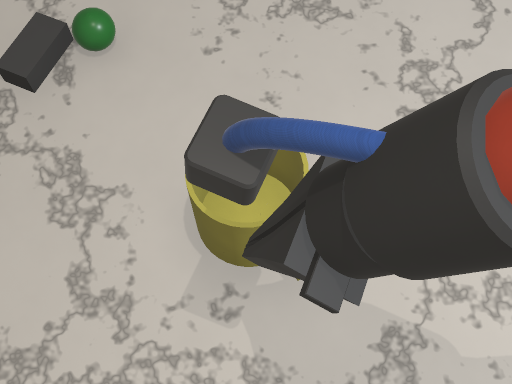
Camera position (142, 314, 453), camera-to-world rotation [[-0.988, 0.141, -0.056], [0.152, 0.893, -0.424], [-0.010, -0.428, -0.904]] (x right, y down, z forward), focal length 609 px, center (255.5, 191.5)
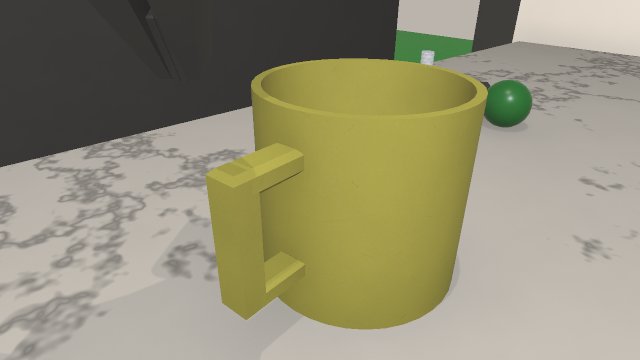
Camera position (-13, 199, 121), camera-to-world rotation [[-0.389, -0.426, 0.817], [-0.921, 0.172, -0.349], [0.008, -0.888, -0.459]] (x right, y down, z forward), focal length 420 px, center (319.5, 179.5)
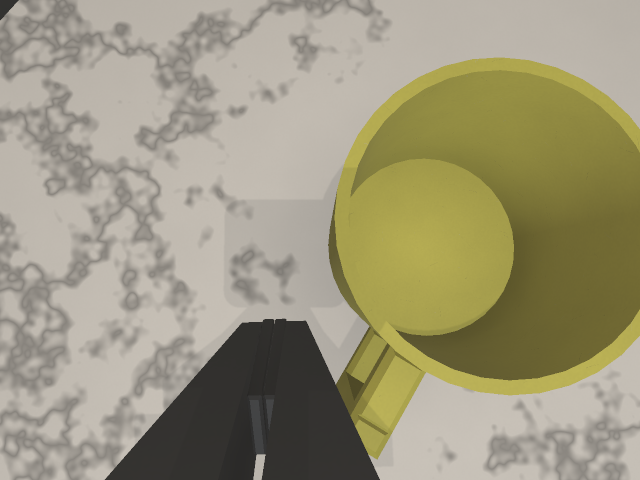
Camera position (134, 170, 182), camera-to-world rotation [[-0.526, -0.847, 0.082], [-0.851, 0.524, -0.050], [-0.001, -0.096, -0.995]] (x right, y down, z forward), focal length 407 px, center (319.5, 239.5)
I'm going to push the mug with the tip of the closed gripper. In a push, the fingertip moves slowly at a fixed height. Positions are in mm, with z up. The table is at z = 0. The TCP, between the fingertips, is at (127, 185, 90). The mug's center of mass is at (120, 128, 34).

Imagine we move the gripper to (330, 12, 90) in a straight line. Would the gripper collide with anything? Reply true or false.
false
